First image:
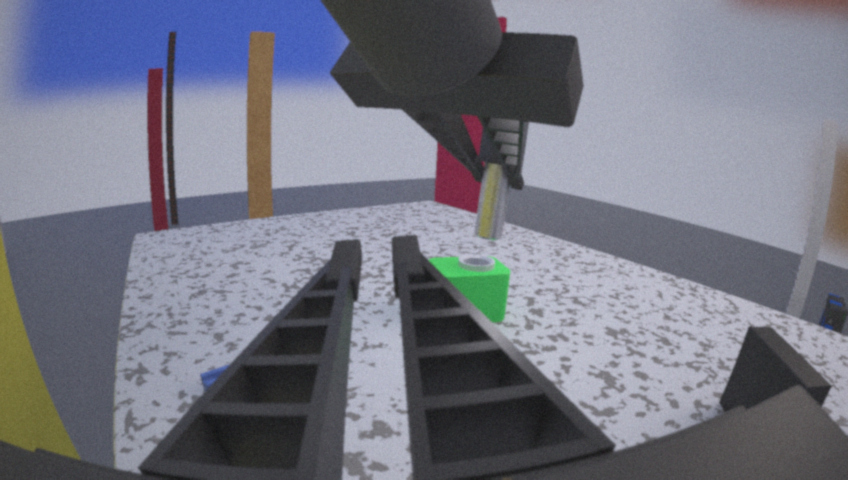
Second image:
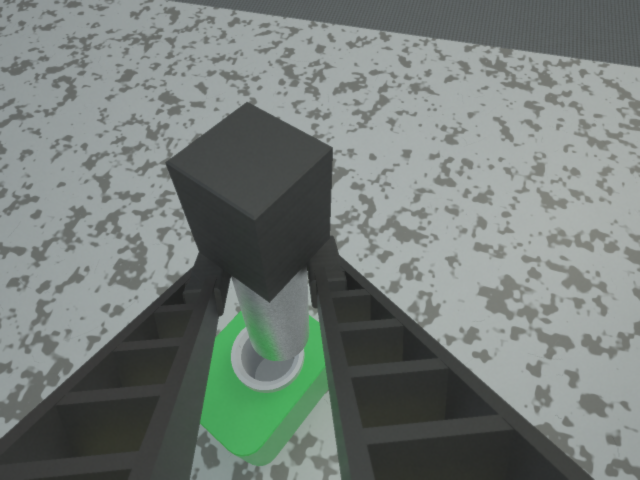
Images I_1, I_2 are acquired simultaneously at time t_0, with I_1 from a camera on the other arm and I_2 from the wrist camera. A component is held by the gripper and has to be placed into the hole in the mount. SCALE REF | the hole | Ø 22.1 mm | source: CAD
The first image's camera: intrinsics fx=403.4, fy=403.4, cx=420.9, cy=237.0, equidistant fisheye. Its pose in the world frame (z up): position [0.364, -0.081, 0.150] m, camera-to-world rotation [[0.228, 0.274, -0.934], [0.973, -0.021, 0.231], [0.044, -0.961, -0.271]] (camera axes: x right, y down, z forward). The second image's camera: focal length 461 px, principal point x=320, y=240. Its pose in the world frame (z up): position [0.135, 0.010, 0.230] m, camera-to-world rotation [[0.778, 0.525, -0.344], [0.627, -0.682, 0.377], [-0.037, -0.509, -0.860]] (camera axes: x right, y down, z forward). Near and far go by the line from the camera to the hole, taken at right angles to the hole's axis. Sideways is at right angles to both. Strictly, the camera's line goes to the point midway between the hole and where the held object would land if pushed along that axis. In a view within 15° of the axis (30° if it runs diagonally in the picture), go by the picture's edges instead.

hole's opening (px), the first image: x=476, y=259
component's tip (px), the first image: x=487, y=237
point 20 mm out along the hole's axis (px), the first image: x=478, y=236
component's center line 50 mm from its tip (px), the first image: x=497, y=173
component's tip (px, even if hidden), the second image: x=279, y=334
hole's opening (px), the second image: x=267, y=352
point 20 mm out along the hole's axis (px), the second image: x=259, y=336
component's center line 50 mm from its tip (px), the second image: x=267, y=260
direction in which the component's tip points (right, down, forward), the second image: [0.00, 0.58, 0.82]
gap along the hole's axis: 20.4 mm
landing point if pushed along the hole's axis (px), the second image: x=285, y=351
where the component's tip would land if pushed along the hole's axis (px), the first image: x=485, y=261

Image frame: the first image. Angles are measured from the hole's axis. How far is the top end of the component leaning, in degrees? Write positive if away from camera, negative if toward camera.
+3°

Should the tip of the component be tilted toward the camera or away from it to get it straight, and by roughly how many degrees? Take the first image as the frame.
Away from the camera, 3°

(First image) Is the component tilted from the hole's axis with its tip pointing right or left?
left

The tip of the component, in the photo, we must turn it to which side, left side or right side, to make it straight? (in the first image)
right

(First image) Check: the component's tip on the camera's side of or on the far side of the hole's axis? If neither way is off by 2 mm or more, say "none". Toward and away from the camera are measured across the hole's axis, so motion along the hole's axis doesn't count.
camera's side

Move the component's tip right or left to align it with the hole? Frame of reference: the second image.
left

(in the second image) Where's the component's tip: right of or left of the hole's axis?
right
